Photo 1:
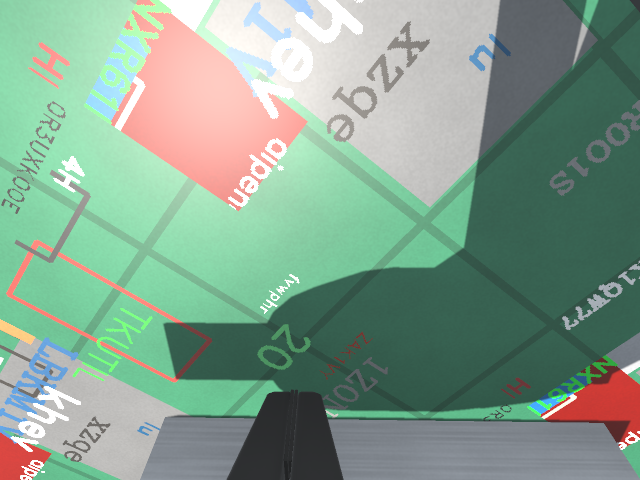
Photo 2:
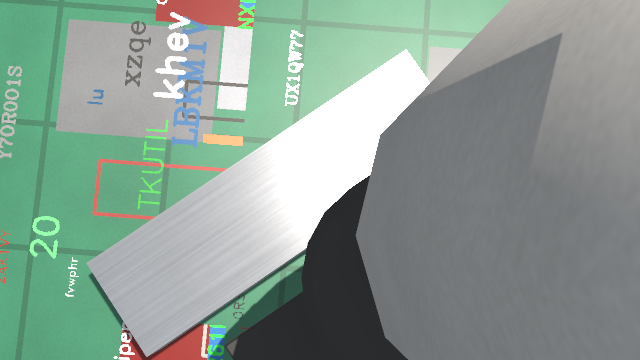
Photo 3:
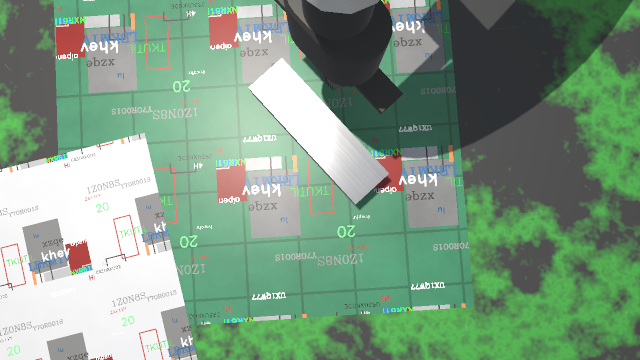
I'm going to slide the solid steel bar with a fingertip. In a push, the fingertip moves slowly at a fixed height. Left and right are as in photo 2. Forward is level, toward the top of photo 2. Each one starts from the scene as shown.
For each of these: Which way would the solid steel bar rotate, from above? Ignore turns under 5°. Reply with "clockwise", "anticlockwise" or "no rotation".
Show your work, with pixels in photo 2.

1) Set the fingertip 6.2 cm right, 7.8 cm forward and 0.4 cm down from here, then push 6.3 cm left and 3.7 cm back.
Center of mass: (281, 202)
Path: (545, 58) to (393, 147)
Looking along the push, its line passes 0.3 cm left of the center of mass.
That leaves almost no lever to turn it.
Answer: no rotation

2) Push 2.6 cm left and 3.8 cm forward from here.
Center of mass: (281, 202)
Path: (398, 250) to (332, 154)
Looking along the push, its line passes 2.7 cm right of the center of mass.
Pushing on the right turns it counterclockwise.
Answer: anticlockwise

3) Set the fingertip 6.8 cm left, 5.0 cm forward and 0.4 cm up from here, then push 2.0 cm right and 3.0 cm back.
Center of mass: (281, 202)
Path: (227, 122) to (277, 197)
The line of the push goes through the center of mass.
That leaves almost no lever to turn it.
Answer: no rotation
